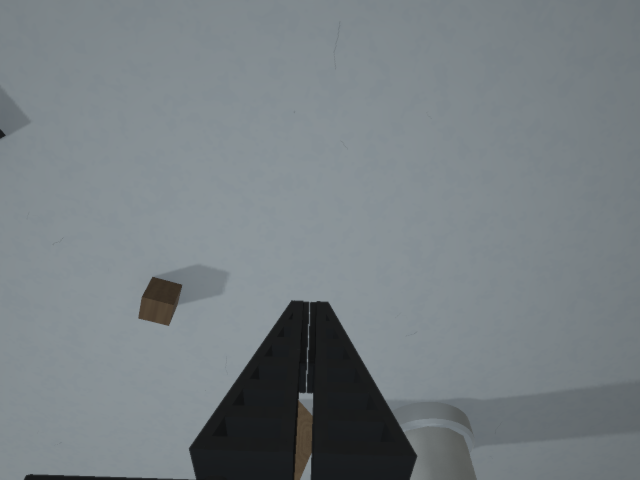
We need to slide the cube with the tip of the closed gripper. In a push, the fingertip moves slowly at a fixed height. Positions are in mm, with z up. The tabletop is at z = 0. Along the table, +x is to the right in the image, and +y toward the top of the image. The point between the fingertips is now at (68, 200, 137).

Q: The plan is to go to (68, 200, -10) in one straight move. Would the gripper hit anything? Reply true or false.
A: true
